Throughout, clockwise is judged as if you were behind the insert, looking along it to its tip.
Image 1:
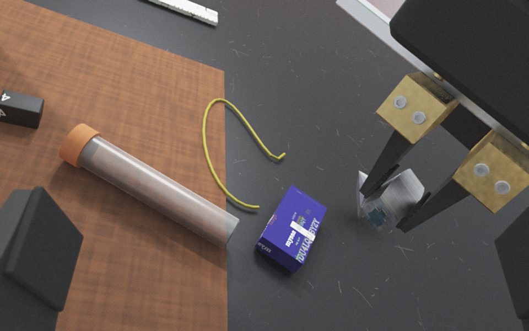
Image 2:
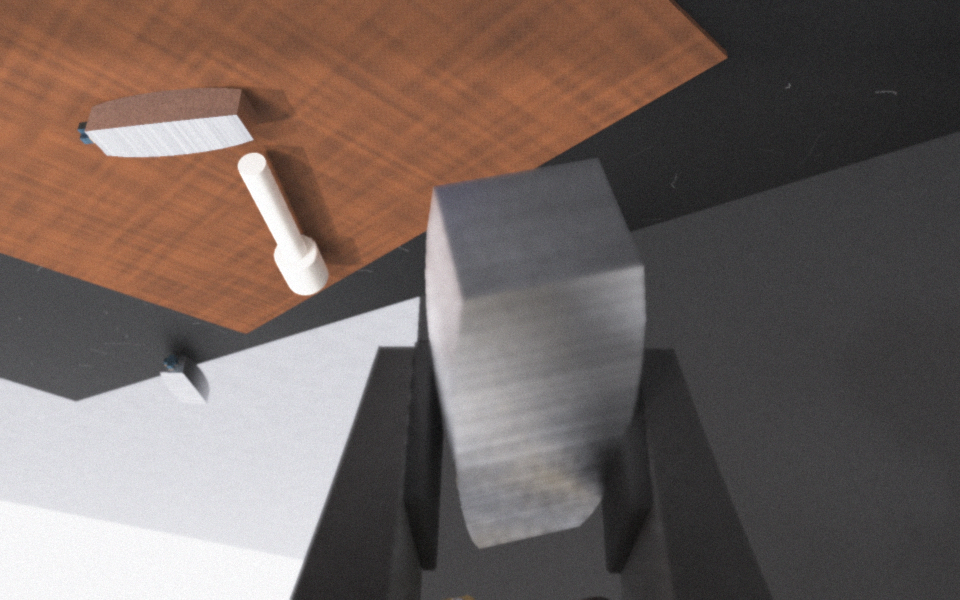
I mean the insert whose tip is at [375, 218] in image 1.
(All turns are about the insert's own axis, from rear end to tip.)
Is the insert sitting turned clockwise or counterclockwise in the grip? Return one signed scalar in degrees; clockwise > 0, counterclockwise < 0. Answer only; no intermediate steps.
-13.5
